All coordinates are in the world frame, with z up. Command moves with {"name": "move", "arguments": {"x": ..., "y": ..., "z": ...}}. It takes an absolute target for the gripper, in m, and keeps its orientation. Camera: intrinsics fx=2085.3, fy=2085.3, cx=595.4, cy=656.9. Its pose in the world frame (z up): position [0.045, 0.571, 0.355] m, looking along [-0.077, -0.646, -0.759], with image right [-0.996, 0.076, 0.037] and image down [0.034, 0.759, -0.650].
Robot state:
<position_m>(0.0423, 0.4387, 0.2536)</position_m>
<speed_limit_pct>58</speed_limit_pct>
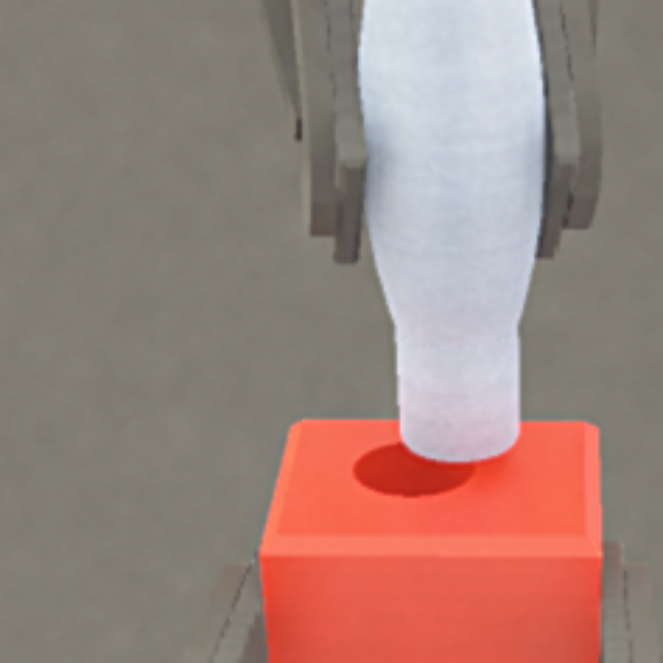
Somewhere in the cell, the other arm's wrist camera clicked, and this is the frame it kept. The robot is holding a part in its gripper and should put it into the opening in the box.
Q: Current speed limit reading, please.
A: 58%
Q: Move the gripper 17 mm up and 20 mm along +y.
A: {"name": "move", "arguments": {"x": 0.0423, "y": 0.4587, "z": 0.2706}}
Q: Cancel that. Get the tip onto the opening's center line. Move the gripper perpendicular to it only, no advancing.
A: {"name": "move", "arguments": {"x": 0.0462, "y": 0.4417, "z": 0.2545}}
